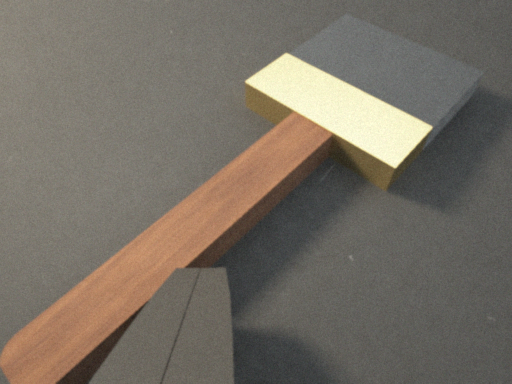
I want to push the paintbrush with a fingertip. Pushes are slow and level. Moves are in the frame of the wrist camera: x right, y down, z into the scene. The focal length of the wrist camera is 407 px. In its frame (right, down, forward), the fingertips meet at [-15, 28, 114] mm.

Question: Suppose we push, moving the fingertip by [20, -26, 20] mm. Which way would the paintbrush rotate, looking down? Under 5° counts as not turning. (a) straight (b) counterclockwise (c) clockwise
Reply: a
